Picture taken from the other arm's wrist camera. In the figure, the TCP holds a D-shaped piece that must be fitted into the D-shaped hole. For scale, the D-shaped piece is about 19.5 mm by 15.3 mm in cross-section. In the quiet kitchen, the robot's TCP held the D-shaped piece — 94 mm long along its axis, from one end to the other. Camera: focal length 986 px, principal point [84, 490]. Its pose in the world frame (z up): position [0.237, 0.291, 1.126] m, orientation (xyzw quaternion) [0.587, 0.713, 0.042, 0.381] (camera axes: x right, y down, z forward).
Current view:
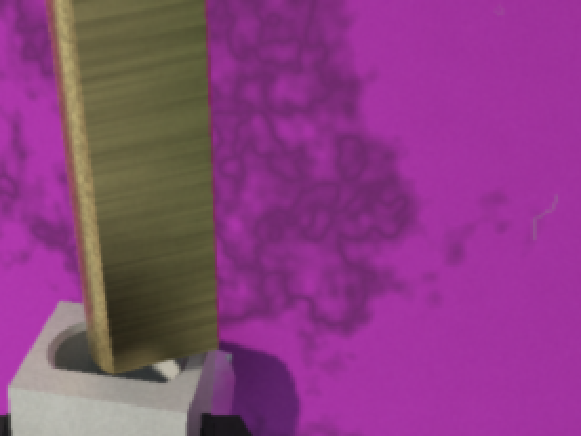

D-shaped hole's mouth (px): [118, 352]
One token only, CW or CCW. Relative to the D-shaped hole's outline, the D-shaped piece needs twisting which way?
CW
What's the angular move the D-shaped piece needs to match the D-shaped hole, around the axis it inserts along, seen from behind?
31 degrees clockwise
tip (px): [154, 344]
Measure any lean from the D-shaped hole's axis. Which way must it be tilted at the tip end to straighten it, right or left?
left
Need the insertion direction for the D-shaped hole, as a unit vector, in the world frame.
[1.00, 0.00, -0.06]
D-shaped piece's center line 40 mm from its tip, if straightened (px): [165, 65]
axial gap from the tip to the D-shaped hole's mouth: 2.6 mm
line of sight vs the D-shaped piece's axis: 60°
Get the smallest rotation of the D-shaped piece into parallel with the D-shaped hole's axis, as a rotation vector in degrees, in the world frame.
[0, -2, -6]
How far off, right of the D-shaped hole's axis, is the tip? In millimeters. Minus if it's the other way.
5.4
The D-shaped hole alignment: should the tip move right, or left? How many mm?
left, 5.4 mm
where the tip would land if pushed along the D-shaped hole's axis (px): [153, 358]
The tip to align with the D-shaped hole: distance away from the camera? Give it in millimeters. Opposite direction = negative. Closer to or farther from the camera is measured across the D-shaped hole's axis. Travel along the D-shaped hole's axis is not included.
1.6
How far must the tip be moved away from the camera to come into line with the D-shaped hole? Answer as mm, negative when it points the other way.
1.6
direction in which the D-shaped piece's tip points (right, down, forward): [0.11, 0.78, 0.61]
